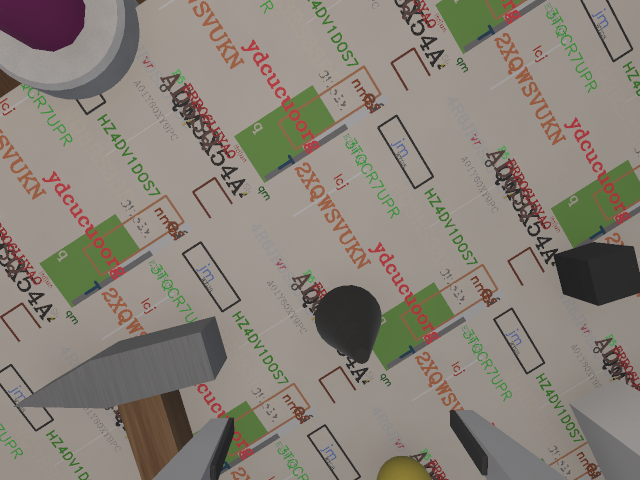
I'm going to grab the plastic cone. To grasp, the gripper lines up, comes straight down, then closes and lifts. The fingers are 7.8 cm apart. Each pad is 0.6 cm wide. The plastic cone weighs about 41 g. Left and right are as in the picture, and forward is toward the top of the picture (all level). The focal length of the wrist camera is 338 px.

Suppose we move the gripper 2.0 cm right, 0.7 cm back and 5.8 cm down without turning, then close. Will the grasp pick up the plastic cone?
No.

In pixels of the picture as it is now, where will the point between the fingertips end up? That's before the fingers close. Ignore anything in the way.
(370, 366)
